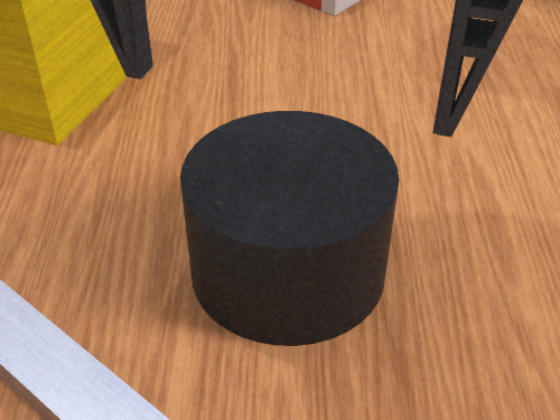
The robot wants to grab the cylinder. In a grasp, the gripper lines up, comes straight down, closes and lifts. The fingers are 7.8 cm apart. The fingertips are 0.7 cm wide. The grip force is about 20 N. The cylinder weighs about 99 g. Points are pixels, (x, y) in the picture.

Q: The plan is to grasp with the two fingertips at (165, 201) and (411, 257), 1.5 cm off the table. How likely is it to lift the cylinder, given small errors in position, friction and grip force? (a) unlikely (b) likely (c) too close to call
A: b
